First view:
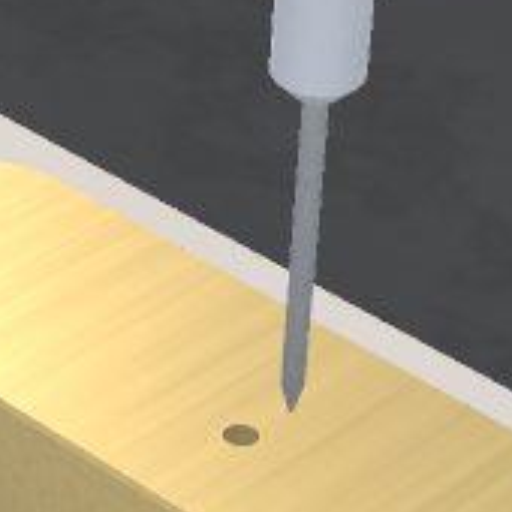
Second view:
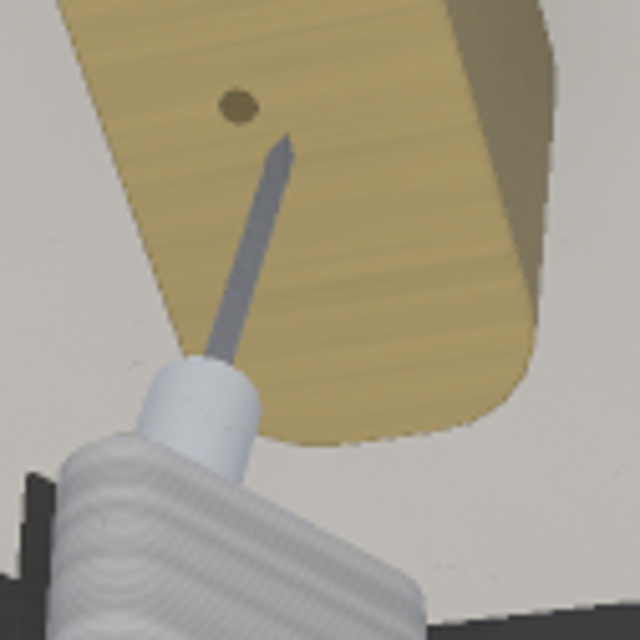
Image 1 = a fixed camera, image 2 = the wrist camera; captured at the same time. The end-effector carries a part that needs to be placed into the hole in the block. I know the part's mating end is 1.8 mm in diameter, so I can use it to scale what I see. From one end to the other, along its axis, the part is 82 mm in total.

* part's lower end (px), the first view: (290, 412)
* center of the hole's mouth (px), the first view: (240, 435)
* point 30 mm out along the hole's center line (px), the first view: (266, 87)
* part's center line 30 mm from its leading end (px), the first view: (318, 70)
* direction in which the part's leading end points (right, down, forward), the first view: [-0.01, 0.74, 0.67]
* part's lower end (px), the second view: (287, 135)
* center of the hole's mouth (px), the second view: (238, 107)
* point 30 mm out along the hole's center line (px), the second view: (159, 356)
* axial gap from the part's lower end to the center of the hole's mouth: 1.6 mm
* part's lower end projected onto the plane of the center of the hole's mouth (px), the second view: (290, 124)
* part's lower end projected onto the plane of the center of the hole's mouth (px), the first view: (288, 429)
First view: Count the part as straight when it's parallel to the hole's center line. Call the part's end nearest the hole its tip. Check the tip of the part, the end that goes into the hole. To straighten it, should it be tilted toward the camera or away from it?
Toward the camera
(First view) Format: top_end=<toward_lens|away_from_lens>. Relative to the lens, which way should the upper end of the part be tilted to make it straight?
top_end=away_from_lens
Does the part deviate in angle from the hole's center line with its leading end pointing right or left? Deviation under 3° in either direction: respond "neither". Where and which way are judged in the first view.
neither
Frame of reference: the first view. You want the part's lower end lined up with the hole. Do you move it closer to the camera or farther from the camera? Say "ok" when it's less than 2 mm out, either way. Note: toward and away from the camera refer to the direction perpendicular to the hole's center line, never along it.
ok
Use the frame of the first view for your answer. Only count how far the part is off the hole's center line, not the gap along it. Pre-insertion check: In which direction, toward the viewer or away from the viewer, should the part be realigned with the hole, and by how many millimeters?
Toward the viewer, 1.2 mm
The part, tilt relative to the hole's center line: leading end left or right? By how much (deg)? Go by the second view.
right, 1°
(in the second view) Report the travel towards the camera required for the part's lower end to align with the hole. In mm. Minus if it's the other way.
0.1
